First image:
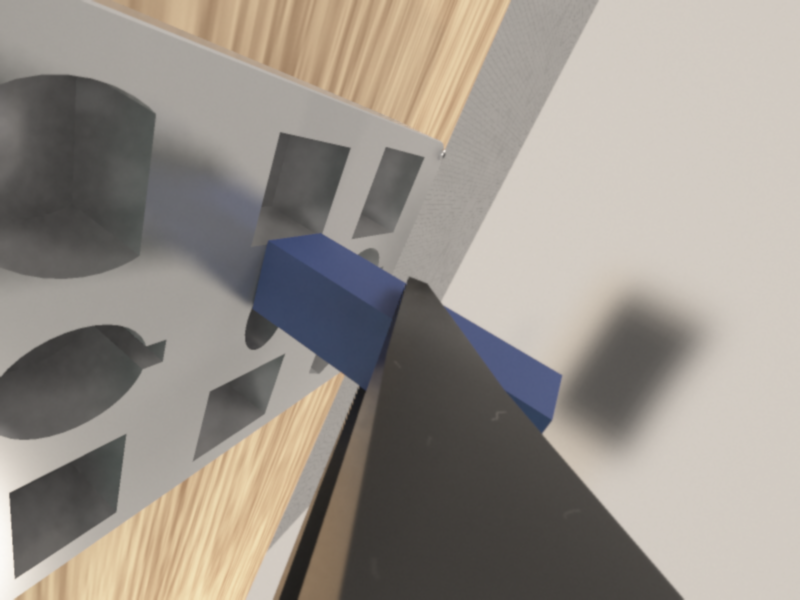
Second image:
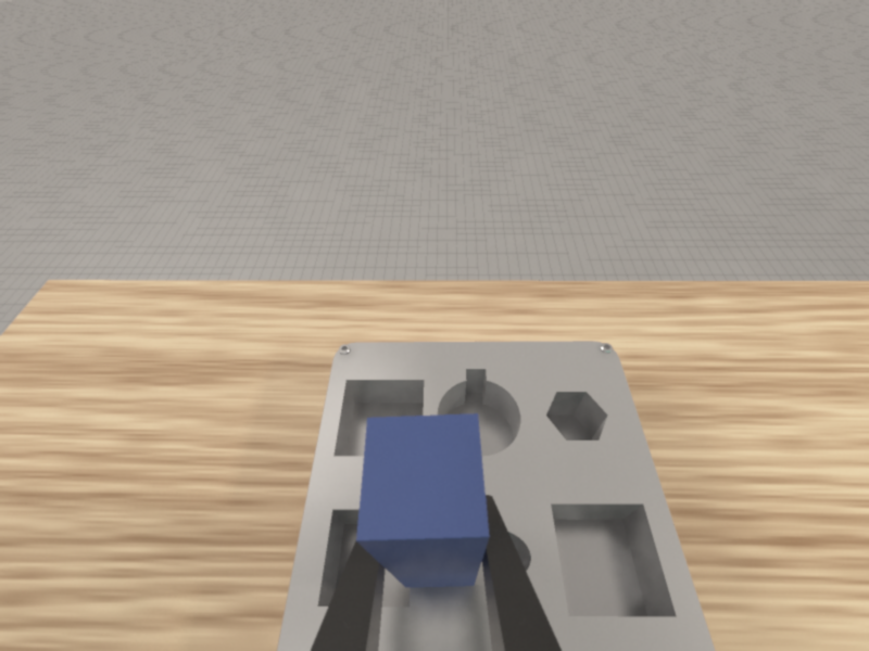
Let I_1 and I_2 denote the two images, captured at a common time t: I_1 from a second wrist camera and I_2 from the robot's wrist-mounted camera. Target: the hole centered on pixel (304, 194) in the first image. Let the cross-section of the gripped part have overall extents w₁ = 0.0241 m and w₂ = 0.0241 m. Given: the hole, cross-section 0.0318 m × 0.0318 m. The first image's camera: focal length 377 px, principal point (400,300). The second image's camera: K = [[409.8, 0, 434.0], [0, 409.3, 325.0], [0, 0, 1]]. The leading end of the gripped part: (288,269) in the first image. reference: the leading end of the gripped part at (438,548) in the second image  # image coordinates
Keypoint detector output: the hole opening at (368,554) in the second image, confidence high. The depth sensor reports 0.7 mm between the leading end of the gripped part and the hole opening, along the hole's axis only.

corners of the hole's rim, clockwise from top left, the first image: (280,131), (351,147), (321,237), (251,246)
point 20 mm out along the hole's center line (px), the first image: (356,224)
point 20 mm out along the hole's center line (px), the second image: (359,543)
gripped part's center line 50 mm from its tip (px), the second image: (432,516)
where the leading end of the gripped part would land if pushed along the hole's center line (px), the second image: (438,548)
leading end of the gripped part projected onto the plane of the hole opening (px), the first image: (286,268)
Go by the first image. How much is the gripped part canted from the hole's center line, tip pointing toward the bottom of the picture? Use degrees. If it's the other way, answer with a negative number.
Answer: +1
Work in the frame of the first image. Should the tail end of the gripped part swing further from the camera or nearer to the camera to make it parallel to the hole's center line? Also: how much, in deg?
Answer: further, 2°
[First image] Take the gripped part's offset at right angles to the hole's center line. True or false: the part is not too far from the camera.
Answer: False
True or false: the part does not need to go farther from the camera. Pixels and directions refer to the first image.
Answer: True
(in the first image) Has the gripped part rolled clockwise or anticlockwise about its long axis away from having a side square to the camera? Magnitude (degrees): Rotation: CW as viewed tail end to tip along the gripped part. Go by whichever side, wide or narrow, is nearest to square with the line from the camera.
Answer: anticlockwise, 32°
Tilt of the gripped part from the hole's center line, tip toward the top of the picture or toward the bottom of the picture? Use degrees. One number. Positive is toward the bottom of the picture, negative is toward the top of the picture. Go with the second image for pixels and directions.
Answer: -1
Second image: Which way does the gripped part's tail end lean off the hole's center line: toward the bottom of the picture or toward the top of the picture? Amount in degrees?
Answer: down, 1°
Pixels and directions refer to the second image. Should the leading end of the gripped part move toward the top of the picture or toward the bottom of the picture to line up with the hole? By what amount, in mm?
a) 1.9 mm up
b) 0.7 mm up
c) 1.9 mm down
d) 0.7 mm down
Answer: c
